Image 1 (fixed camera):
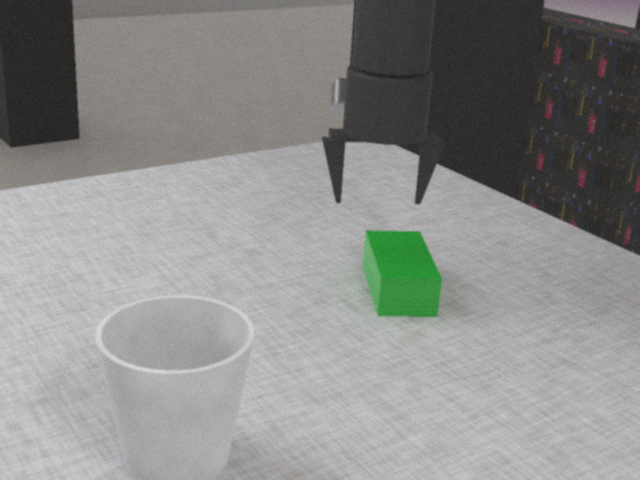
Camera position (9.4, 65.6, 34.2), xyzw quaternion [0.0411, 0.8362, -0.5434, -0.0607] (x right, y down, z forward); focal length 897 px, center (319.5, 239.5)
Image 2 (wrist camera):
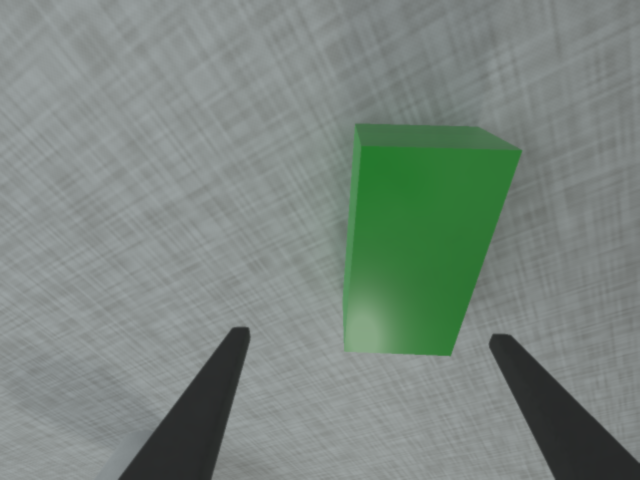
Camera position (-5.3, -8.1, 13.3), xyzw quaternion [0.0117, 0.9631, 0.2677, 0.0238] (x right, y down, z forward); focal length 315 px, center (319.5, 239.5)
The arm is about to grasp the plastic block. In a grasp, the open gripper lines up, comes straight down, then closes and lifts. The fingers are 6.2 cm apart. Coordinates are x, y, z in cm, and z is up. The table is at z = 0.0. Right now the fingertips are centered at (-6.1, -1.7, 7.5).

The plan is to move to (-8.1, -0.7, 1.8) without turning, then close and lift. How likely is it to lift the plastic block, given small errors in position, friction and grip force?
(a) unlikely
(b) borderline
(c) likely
c
